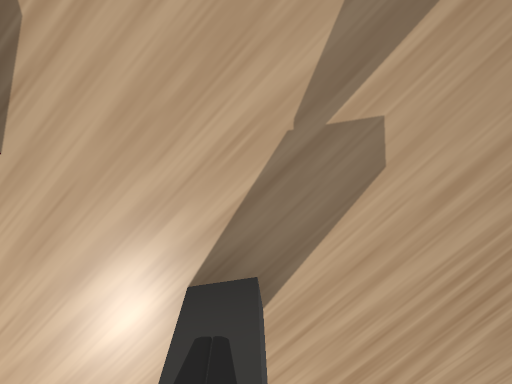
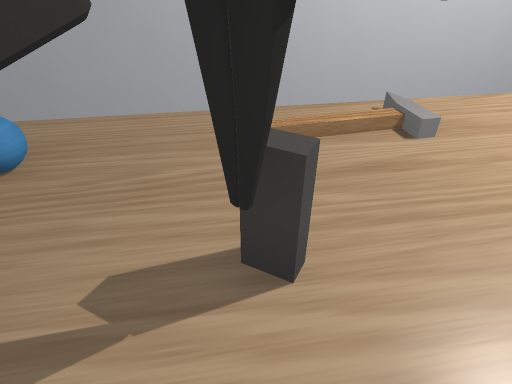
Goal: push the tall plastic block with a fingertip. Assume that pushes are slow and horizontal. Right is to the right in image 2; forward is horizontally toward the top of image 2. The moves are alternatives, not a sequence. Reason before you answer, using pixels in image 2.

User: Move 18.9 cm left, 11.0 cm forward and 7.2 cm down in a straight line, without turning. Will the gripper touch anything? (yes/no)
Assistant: Path of the gripper's tip: [241, 205] to [17, 193]
Height above the table: 5.8 cm to -1.4 cm
After 18.5 cm, a finger hits the table at [38, 194].
Answer: yes

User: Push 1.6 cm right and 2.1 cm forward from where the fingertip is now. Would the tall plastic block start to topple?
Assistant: Center of mass: [275, 208]
Path: [241, 205] to [275, 179]
The push is 5.8 cm up, and the edge of the base is 1.0 cm past the center of mass.
Tipping takes table friction over about 0.2, and most tables have more.
Answer: Yes
